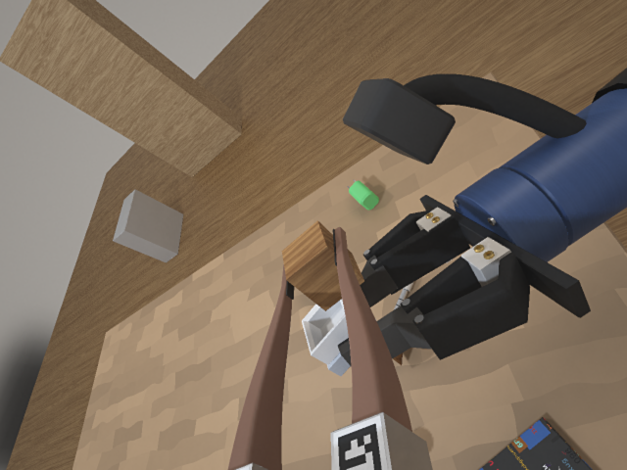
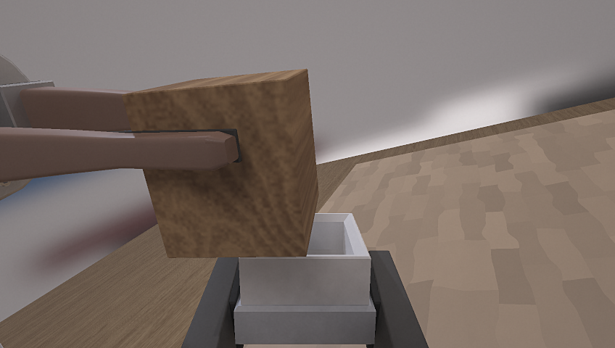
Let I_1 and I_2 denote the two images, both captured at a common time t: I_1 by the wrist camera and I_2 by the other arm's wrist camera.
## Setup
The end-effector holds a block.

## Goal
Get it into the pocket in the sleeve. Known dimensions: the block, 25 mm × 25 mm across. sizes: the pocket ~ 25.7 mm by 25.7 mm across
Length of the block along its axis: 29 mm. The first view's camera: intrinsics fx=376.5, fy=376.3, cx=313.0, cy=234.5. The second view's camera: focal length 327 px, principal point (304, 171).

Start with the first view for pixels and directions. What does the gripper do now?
Swing the block's rear end 5.6° toward the bottom of the picture and 7.7° to the far side, pivoting on its leading end. Twist it 7.5° counterclockwise, as seen from its rear end. Move the block 2.06 cm toward the bottom of the picture and 1.77 cm to the far side. Then slide it straight in.
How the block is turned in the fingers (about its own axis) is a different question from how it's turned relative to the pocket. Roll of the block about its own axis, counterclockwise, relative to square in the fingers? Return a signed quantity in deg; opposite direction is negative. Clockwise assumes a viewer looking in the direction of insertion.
11.7
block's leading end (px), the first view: (339, 281)
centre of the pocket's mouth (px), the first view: (323, 316)
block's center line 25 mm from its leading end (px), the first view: (307, 253)
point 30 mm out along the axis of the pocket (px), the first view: (281, 290)
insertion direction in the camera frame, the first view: [0.76, 0.54, 0.36]
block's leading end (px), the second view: (254, 222)
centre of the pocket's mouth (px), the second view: (304, 231)
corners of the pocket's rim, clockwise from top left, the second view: (265, 216), (343, 216), (355, 251), (254, 251)
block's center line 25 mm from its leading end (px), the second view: (233, 100)
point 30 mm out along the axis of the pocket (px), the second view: (304, 127)
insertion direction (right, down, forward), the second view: [0.00, 0.98, 0.21]
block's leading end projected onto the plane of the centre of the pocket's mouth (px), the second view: (256, 276)
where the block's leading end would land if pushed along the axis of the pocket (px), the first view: (356, 293)
